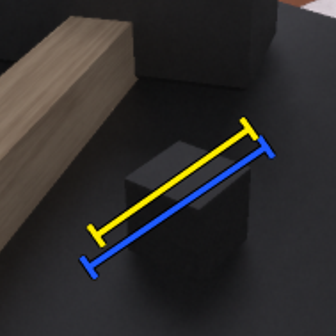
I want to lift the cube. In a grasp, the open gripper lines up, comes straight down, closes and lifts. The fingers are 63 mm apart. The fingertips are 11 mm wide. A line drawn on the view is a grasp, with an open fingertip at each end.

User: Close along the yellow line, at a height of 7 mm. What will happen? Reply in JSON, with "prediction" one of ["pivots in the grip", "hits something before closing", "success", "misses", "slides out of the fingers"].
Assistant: {"prediction": "slides out of the fingers"}
